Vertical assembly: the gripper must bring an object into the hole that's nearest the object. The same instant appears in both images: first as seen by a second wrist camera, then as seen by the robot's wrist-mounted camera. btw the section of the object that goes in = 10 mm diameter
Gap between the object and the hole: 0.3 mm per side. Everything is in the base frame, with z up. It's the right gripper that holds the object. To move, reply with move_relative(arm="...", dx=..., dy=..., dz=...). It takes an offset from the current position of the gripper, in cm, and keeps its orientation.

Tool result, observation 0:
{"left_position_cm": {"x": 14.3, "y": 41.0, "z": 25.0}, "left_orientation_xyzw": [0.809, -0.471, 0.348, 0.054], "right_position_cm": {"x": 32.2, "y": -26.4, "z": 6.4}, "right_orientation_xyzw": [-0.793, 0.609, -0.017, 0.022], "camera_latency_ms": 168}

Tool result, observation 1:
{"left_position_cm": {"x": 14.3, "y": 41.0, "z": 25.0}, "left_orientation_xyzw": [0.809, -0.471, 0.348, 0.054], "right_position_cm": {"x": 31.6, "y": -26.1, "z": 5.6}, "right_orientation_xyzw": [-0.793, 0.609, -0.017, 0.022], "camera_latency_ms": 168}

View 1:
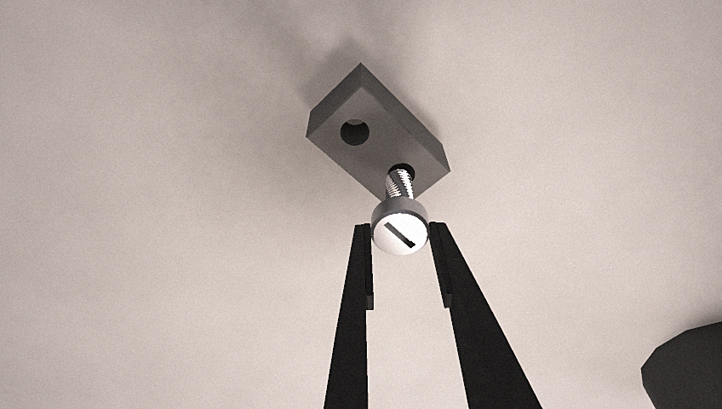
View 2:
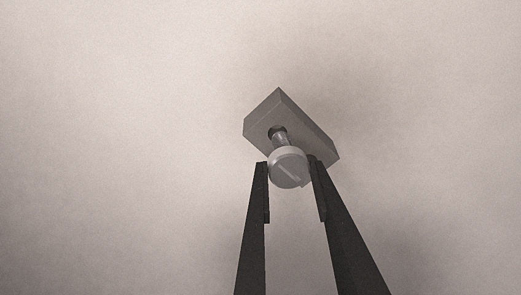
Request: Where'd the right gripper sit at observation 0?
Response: {"x": 32.2, "y": -26.4, "z": 6.4}

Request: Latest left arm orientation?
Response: [0.809, -0.471, 0.348, 0.054]

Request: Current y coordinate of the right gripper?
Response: -26.1

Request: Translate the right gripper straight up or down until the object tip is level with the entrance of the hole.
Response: move_relative(arm="right", dx=0.0, dy=0.0, dz=-0.5)
